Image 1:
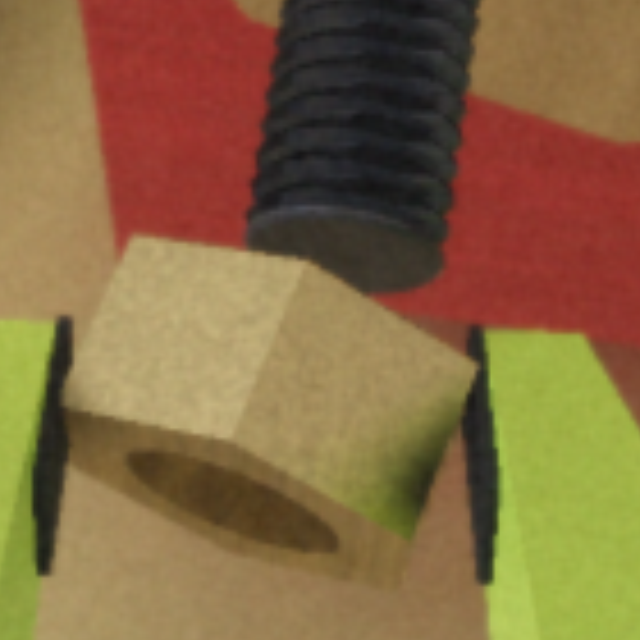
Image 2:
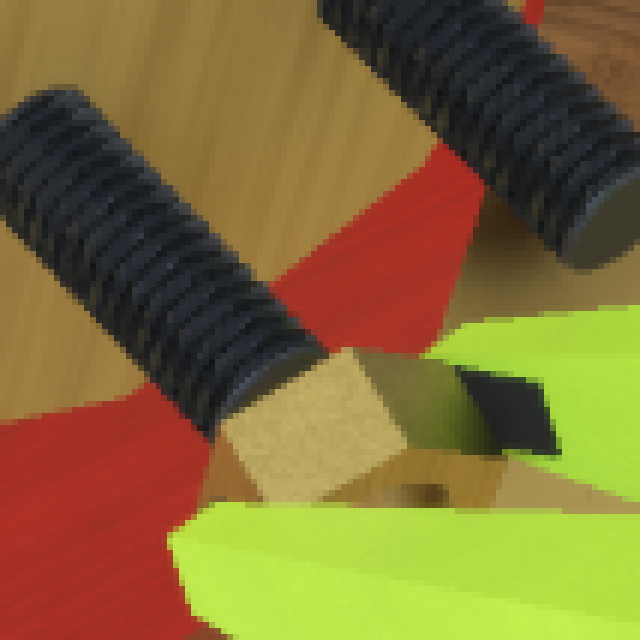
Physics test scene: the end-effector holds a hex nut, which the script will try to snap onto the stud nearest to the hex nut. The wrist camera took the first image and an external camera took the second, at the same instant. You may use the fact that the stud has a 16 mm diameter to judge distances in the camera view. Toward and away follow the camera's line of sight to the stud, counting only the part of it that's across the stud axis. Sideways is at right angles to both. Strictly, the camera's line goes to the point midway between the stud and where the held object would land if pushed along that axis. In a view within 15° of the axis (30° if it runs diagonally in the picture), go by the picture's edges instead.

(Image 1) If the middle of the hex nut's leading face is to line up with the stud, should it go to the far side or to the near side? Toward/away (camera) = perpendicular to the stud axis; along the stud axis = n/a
far side

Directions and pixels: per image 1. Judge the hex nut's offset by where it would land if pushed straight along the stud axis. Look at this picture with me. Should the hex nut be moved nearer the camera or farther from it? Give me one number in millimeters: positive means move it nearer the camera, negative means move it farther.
-4.9 mm

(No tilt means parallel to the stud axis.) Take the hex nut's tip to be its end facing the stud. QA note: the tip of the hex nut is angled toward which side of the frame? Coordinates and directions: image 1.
Right

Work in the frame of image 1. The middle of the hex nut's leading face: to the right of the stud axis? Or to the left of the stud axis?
left

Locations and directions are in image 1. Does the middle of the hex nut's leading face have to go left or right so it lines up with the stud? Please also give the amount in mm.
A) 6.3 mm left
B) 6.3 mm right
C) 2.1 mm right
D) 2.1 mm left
C
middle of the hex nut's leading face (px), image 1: (303, 332)
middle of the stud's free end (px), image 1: (343, 258)
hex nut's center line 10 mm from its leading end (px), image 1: (251, 456)
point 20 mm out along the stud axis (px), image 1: (304, 513)
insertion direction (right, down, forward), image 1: [0.14, -0.91, 0.39]
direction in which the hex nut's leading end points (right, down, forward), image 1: [0.36, -0.86, 0.37]
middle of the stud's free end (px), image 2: (275, 404)
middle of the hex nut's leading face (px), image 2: (319, 435)
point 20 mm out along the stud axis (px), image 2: (400, 535)
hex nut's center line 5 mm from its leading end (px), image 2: (341, 472)
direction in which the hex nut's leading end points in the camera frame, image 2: [-0.33, -0.77, 0.55]
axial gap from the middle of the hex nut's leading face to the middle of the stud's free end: 8.1 mm
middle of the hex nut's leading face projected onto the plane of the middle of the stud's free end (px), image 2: (269, 382)
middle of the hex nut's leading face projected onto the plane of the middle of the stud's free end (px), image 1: (319, 229)
